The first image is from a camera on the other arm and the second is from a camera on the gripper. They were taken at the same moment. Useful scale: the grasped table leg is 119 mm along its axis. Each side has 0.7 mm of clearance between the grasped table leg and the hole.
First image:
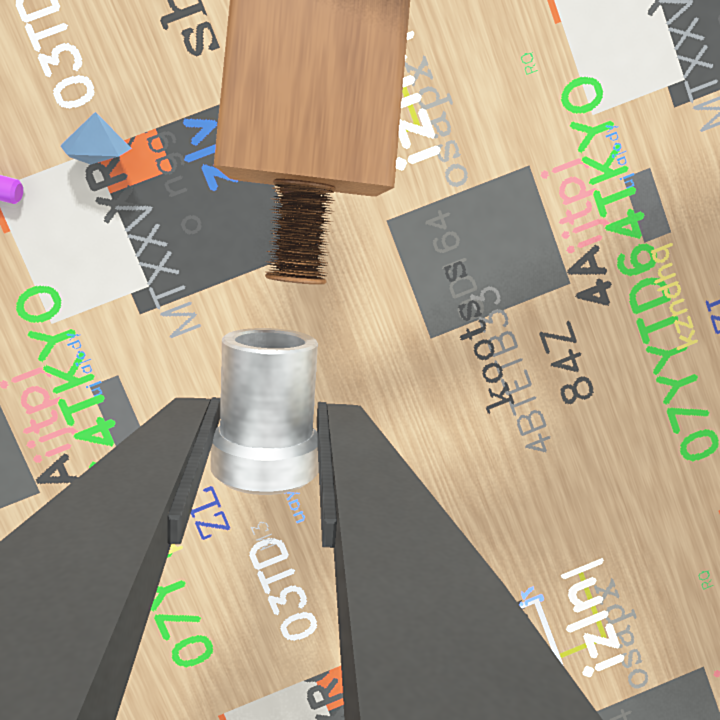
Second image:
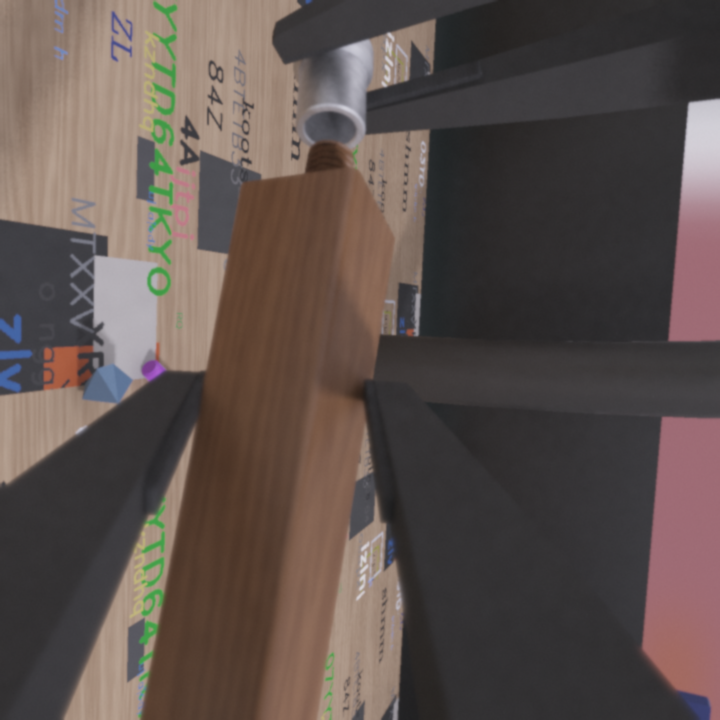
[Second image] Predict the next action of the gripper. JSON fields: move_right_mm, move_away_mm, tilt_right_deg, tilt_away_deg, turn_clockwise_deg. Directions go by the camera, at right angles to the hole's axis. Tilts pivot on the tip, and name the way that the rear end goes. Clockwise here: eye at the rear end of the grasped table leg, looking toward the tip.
{"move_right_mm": -0.5, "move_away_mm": 4.2, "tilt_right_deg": 6, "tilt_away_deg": 0, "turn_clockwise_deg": 0}
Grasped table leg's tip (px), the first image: (295, 281)
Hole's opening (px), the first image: (270, 338)
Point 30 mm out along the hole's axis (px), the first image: (277, 145)
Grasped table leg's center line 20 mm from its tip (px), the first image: (307, 148)
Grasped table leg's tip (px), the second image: (331, 154)
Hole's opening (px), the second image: (330, 130)
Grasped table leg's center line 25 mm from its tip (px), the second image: (313, 256)
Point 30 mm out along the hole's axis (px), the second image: (324, 247)
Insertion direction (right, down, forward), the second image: [0.02, -0.93, 0.38]
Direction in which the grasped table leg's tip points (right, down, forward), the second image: [0.12, -0.92, 0.38]
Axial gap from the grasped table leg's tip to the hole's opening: 10.0 mm
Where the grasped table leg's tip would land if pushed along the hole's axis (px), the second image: (333, 117)
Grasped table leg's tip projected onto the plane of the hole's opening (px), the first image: (292, 343)
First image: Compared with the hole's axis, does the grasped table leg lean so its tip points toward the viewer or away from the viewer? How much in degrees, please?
5.3° toward
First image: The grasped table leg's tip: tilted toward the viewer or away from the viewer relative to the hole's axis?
Toward
